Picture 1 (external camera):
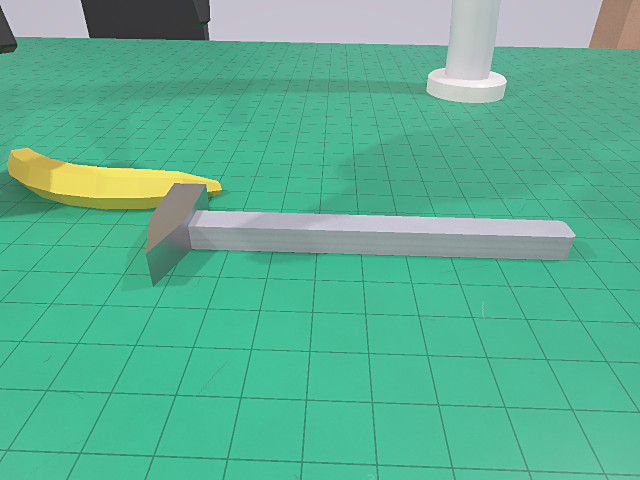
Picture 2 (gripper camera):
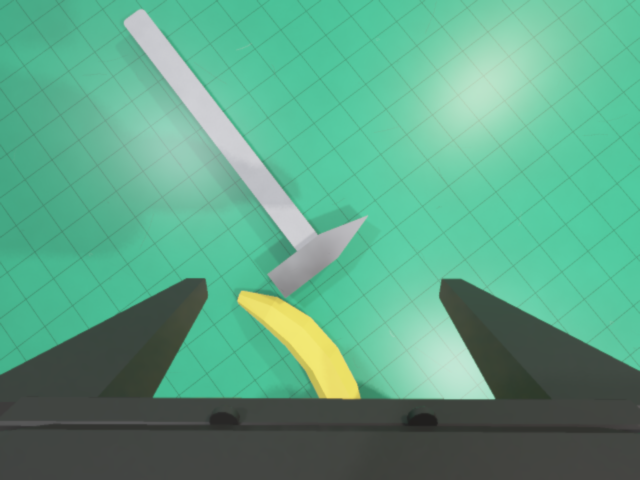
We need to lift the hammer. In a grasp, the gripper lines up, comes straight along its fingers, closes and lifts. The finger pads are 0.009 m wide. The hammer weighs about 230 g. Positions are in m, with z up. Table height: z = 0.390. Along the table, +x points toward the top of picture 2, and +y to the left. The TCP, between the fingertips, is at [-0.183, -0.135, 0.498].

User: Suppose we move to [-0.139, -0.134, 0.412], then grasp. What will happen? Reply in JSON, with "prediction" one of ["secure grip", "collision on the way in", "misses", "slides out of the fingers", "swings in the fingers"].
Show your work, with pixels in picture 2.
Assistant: Open fingertips: [255, 210] and [388, 210]
Their height above the table: 0.022 m
Way in: clear.
Between the pads: nothing. They close 0.001 m to the side of it.
Answer: {"prediction": "misses"}
